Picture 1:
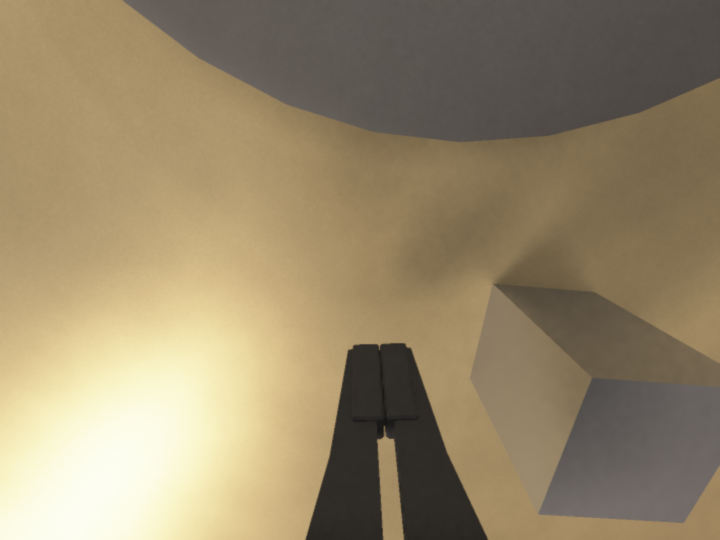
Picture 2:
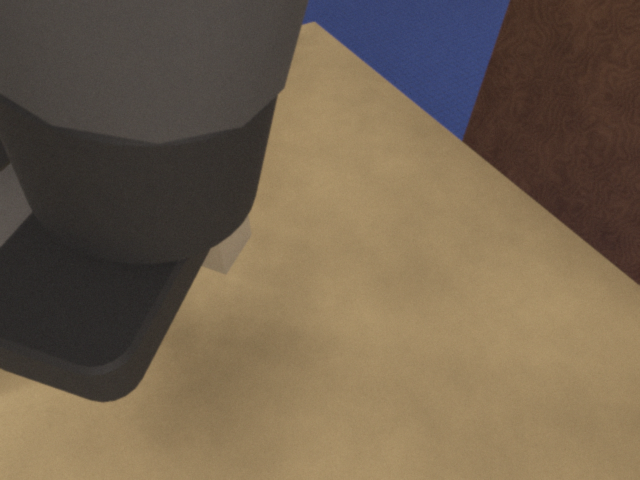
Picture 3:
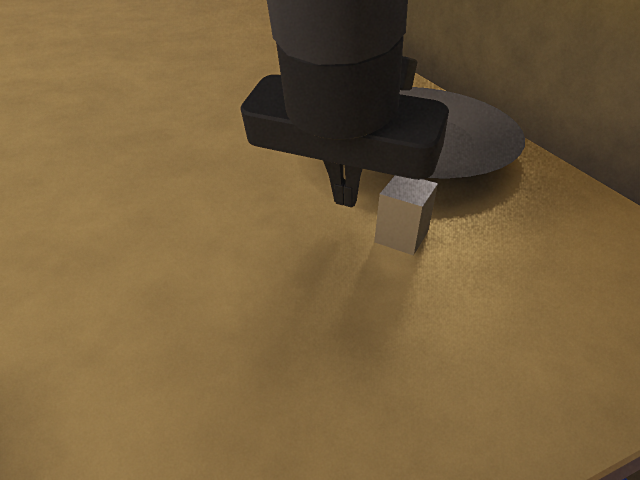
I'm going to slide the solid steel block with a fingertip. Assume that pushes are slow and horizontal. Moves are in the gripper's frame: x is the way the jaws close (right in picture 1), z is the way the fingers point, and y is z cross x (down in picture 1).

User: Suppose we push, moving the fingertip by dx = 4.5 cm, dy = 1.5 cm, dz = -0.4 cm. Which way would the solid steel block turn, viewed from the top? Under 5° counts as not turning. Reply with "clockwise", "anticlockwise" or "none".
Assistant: anticlockwise

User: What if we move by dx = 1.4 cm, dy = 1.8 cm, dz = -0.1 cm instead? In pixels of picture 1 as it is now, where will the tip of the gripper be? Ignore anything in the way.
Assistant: (426, 397)
